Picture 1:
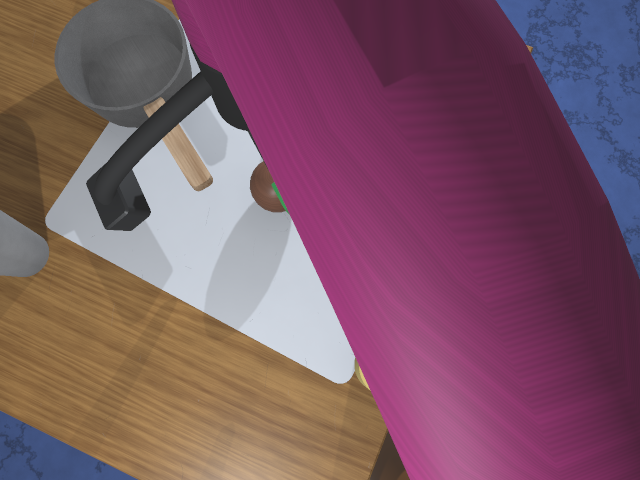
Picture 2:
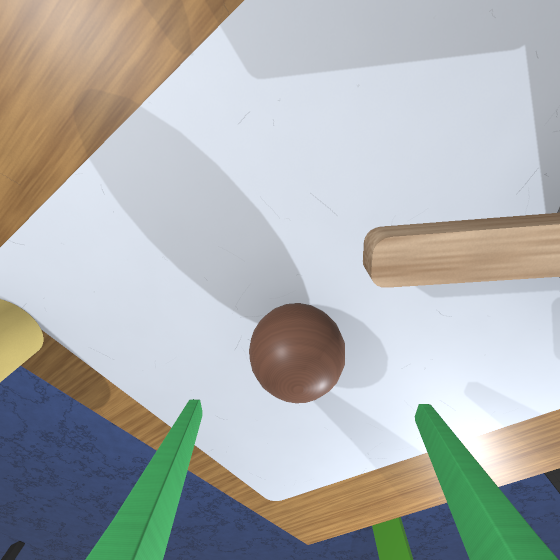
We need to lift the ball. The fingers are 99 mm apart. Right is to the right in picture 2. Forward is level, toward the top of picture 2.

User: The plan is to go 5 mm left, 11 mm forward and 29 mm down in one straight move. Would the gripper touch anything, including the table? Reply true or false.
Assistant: false
